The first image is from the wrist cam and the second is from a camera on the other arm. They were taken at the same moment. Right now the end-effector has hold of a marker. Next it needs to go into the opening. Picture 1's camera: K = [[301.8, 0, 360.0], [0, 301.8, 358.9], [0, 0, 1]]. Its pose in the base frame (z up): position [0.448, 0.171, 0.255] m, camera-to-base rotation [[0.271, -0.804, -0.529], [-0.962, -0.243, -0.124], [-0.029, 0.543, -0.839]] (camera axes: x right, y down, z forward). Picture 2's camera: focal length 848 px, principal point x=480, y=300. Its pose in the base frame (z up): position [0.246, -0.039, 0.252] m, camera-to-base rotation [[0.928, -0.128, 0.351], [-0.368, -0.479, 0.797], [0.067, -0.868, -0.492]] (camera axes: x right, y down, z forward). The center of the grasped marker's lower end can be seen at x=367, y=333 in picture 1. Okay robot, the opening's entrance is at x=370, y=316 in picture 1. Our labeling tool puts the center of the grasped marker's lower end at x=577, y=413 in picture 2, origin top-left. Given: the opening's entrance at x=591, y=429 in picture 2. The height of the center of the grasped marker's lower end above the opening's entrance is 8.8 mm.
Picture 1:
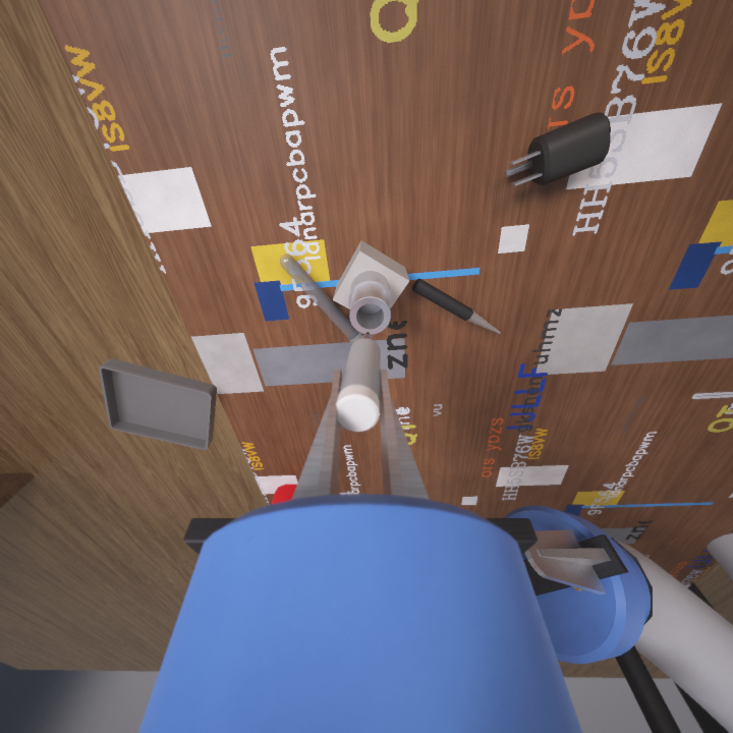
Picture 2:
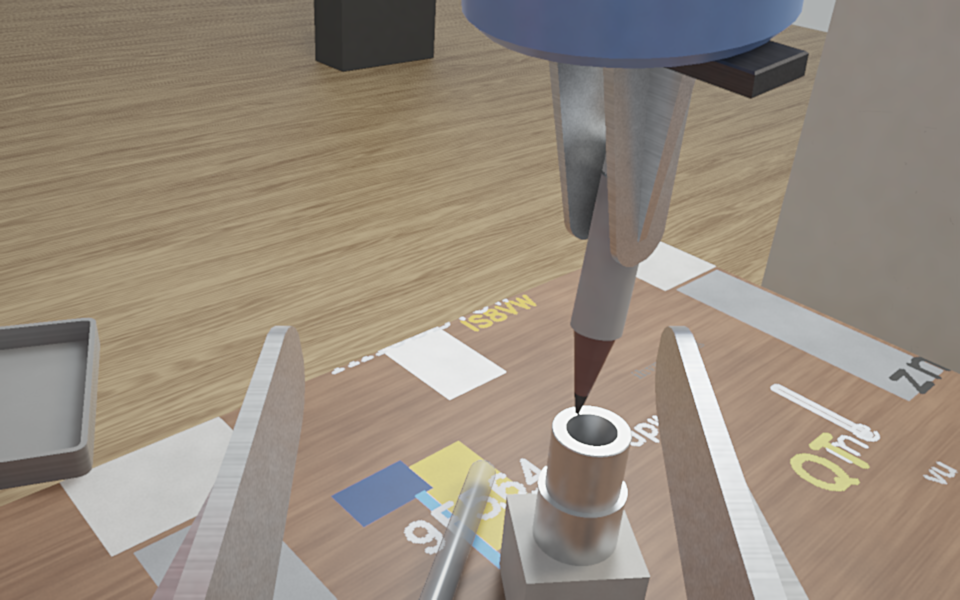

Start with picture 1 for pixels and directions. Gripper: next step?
Tilt the marker's back end 2 deg to the right and 8 deg further from the camera, pivoting on its leading end. Shift the marker 0.001 m to the right and 0.007 m nearer to the camera. Then push it straight in.
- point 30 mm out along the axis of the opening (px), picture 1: x=370, y=340
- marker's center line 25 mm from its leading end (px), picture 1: x=365, y=349
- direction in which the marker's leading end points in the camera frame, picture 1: [0.07, -0.42, 0.91]
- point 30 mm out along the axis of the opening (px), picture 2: x=604, y=352
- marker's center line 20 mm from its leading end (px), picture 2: x=589, y=357
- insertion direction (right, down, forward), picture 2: [-0.07, 0.87, 0.49]
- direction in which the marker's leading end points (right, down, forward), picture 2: [-0.15, 0.91, 0.38]
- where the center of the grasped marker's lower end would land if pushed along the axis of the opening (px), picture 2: x=573, y=435
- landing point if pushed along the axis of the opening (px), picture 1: x=368, y=326
